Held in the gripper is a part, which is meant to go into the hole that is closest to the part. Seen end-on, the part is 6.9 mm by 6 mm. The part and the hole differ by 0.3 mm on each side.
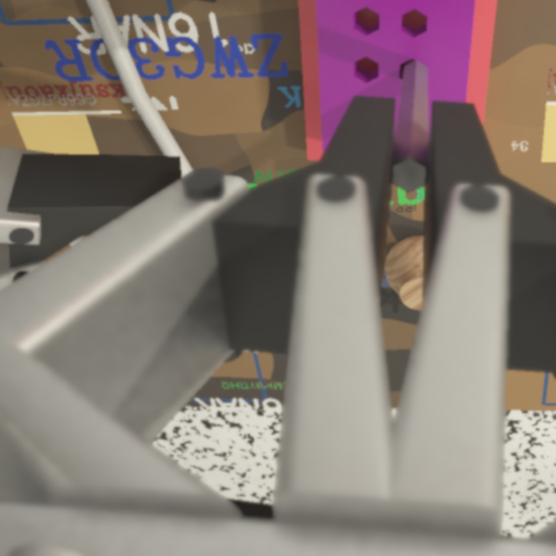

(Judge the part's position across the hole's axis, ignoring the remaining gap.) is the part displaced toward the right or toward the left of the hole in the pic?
toward the right
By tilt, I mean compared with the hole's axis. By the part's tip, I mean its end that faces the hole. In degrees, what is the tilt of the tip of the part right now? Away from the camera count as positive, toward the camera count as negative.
+5°
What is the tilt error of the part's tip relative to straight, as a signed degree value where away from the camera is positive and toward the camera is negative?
+5°
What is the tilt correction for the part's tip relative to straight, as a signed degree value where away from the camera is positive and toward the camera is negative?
-5°
